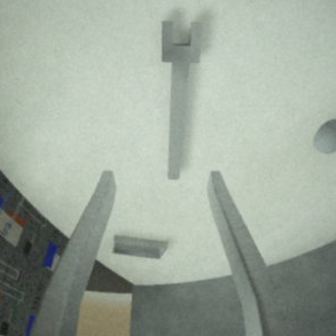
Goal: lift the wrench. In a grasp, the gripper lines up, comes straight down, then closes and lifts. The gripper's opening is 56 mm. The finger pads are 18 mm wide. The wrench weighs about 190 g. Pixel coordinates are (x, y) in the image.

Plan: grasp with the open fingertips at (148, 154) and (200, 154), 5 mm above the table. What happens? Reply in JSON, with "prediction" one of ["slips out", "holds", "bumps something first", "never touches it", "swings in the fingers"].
{"prediction": "holds"}
